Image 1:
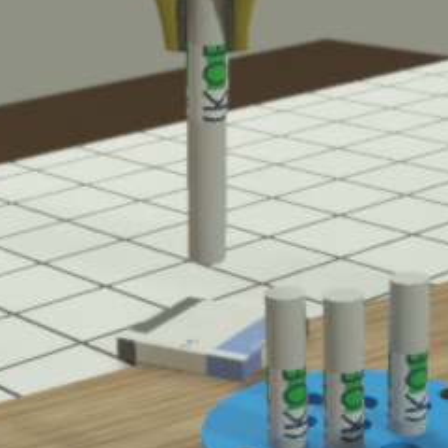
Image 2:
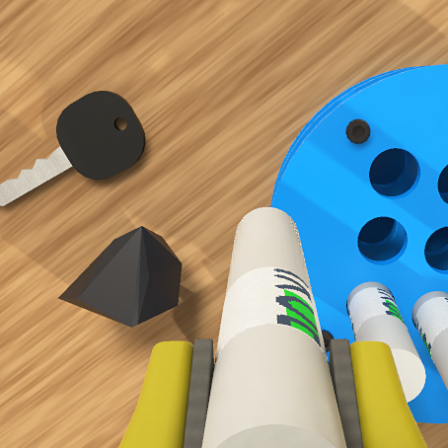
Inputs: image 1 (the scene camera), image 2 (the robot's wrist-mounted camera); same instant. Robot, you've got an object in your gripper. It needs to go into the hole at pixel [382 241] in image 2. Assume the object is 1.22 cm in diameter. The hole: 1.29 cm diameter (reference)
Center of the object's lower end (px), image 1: (206, 259)
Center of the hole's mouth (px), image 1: (297, 421)
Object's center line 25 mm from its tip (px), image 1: (206, 182)
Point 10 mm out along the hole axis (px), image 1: (296, 392)
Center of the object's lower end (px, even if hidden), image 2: (267, 237)
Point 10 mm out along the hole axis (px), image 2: (387, 249)
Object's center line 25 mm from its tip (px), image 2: (268, 272)
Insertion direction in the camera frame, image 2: [0.04, -0.27, 0.96]
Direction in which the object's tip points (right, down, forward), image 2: [0.00, -0.28, 0.96]
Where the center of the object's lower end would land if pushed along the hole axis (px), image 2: (273, 196)
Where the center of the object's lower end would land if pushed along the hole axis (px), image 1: (213, 407)
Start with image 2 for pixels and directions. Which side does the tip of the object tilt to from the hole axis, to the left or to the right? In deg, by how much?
2° left
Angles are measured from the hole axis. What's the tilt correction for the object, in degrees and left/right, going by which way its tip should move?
2° right
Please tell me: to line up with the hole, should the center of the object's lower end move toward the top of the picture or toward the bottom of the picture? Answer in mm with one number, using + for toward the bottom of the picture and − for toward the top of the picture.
11
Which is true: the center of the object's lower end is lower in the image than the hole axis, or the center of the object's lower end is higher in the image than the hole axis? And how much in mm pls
11 mm higher
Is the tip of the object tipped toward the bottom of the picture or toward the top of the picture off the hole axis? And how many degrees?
1° up
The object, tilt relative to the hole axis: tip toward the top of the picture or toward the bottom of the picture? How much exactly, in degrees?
1° up
